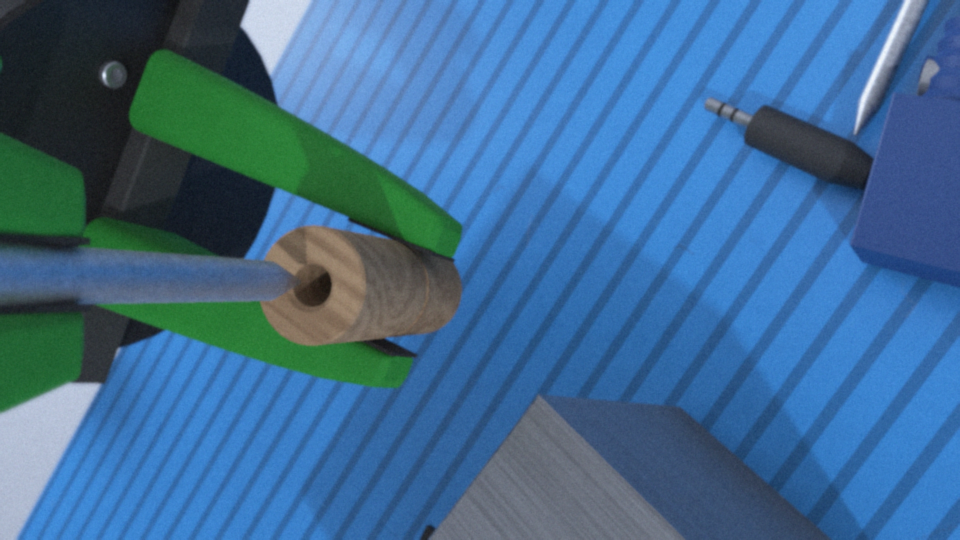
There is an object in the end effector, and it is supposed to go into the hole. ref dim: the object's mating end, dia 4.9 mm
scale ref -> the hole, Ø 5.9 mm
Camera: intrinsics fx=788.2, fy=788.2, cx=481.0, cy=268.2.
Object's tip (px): [298, 281]
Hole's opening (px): [309, 285]
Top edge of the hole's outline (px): [310, 263]
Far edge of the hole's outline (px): [290, 284]
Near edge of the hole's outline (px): [329, 286]
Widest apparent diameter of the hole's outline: 44 px
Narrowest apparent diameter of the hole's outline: 39 px
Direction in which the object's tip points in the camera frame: [0.28, 0.03, 0.96]
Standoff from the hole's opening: 3.3 mm
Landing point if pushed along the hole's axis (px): [310, 282]
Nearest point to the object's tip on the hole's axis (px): [297, 284]

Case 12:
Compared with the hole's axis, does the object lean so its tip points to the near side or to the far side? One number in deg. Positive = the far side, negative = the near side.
0

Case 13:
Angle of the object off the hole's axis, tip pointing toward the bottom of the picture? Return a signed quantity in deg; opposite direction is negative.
-1
